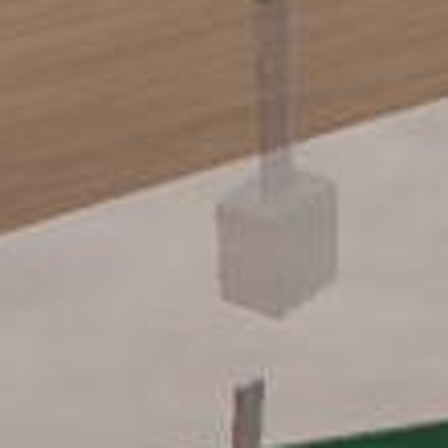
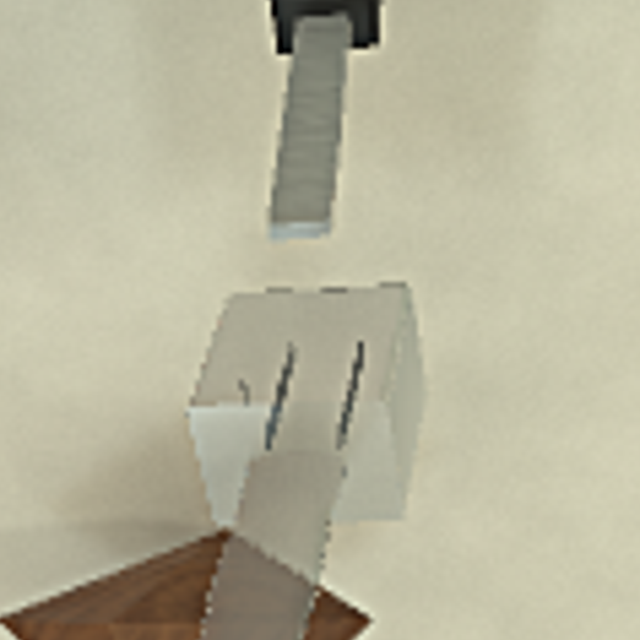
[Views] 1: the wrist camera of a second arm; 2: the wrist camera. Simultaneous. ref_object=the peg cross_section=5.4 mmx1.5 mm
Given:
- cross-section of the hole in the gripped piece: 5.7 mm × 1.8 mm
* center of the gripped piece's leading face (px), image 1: (278, 289)
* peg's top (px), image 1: (249, 382)
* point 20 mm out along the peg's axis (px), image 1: (255, 259)
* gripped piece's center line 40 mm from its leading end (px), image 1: (273, 32)
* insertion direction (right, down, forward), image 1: [0.05, 0.87, 0.50]
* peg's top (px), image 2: (299, 231)
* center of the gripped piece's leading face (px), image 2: (328, 346)
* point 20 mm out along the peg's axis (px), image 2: (284, 359)
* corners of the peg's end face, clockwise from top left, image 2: (267, 225), (329, 220), (331, 236), (269, 241)
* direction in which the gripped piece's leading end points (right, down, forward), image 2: [0.12, -0.68, 0.73]
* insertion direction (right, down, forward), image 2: [0.02, -0.67, 0.74]
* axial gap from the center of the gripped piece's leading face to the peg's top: 15 mm
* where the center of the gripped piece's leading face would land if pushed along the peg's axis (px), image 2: (336, 251)
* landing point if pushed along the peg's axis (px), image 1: (274, 380)
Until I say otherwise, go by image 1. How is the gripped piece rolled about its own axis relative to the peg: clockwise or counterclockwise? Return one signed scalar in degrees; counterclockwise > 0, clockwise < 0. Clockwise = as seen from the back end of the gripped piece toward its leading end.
+2
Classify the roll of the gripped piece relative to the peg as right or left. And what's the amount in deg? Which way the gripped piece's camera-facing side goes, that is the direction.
right, 2 degrees
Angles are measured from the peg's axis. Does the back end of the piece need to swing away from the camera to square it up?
Yes
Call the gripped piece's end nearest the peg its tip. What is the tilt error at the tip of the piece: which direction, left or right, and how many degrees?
Right, 3°
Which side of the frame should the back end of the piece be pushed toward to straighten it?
Right
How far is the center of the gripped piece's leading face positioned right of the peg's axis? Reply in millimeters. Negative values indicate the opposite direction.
+4
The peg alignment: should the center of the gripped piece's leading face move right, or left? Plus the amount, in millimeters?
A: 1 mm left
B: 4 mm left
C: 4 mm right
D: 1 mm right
B
